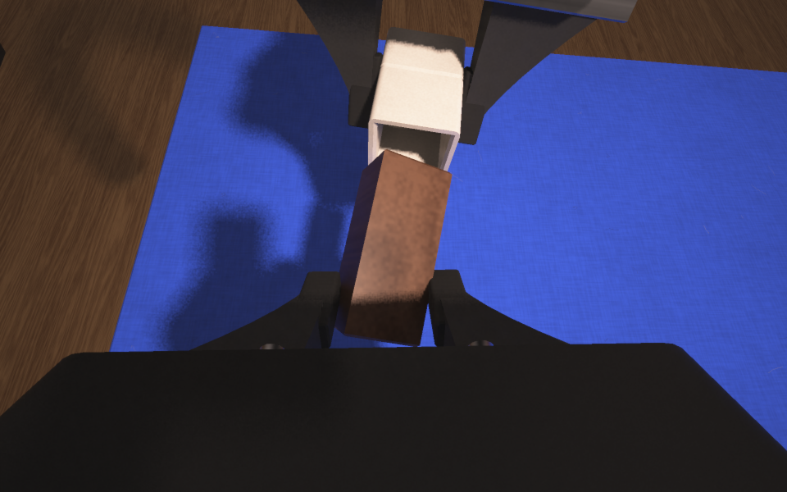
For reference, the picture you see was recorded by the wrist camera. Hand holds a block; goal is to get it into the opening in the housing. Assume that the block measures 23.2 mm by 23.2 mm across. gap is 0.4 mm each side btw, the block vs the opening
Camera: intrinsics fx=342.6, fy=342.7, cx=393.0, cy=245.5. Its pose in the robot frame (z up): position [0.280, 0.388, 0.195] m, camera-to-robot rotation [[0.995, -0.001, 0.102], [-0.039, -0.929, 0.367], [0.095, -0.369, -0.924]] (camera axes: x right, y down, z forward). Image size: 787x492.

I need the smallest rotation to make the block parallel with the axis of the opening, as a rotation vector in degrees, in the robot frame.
[-16, 3, 3]
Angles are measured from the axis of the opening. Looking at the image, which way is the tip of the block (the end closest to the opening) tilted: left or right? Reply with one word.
right
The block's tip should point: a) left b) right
a
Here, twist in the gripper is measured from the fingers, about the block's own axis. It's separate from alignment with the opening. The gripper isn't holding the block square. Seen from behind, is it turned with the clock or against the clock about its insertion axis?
It's turned with the clock.
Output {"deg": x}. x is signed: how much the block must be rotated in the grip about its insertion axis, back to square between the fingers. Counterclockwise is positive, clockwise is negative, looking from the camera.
{"deg": 22}
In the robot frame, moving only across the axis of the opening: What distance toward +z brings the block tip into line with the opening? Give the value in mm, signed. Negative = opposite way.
-2.2
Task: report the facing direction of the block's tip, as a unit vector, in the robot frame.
[0.22, 0.94, 0.25]
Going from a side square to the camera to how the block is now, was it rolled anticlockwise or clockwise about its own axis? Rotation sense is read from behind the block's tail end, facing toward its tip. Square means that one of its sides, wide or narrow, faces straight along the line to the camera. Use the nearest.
clockwise
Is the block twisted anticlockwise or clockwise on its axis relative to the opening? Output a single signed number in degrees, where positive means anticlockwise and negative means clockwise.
-20
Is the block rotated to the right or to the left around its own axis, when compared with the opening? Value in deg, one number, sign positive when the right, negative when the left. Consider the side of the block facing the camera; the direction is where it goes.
20
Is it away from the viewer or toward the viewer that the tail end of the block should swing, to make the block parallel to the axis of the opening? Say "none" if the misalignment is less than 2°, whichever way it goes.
toward
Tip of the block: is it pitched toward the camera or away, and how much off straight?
Toward, 16°
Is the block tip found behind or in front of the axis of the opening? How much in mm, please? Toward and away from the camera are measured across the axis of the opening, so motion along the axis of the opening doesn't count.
2.2 mm in front
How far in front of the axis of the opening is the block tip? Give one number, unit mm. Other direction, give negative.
2.2
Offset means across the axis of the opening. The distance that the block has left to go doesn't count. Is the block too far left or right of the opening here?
left
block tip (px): (405, 170)
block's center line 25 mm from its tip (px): (389, 242)
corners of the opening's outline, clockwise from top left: (376, 125), (451, 137), (436, 180), (374, 171)
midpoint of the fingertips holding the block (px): (383, 281)
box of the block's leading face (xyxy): [365, 149, 449, 187]
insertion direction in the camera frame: [0.13, -0.90, 0.42]
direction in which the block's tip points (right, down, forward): [0.20, -0.97, 0.14]
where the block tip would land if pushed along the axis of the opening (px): (407, 151)
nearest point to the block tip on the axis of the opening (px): (406, 174)
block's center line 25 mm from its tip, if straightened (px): (395, 236)
